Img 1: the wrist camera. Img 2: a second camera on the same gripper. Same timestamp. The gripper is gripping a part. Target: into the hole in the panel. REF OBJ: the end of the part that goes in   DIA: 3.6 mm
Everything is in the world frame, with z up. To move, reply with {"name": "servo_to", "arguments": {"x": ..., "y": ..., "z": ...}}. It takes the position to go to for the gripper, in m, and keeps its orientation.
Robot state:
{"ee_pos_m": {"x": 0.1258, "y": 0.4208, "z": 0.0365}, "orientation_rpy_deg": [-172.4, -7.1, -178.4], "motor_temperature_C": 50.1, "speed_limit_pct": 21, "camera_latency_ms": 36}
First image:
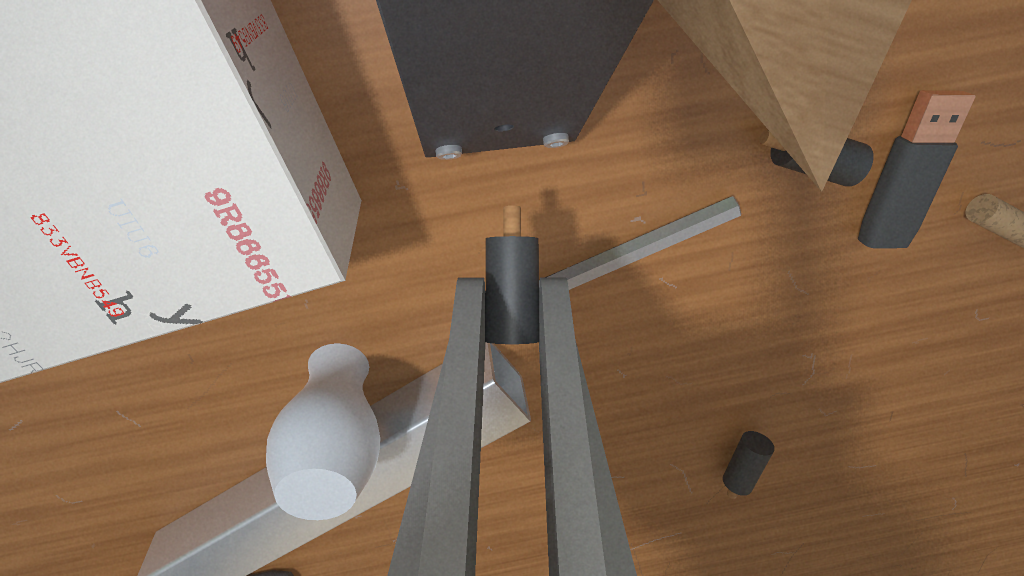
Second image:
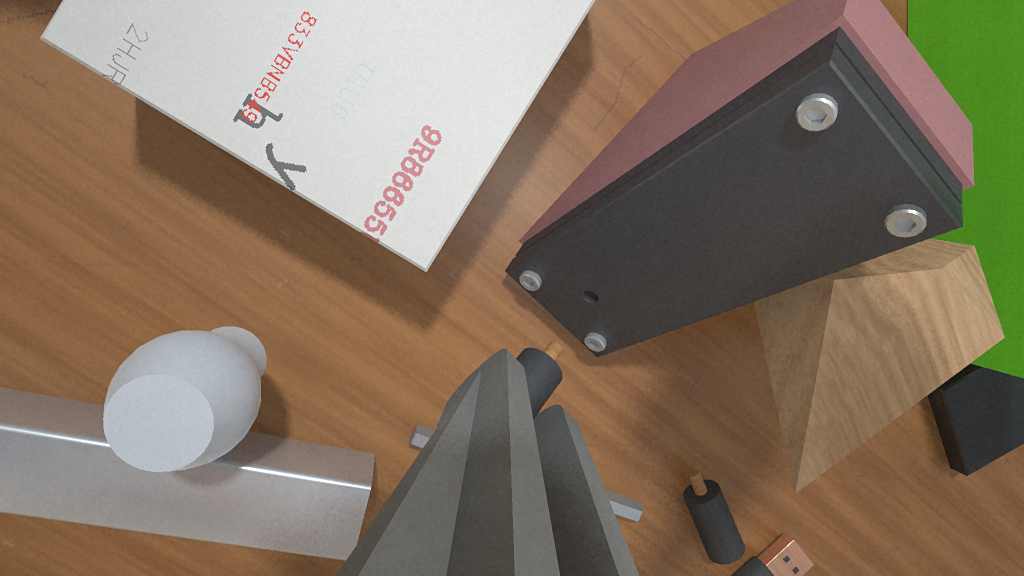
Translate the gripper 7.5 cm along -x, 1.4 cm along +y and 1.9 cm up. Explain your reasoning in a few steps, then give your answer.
Now at {"x": 0.1258, "y": 0.4208, "z": 0.0365}
Move by {"x": -0.0750, "y": 0.0140, "z": 0.0190}
x: 0.1258 - 0.0750 = 0.0508
y: 0.4208 + 0.0140 = 0.4348
z: 0.0365 + 0.0190 = 0.0555
So: {"name": "servo_to", "arguments": {"x": 0.0508, "y": 0.4348, "z": 0.0555}}
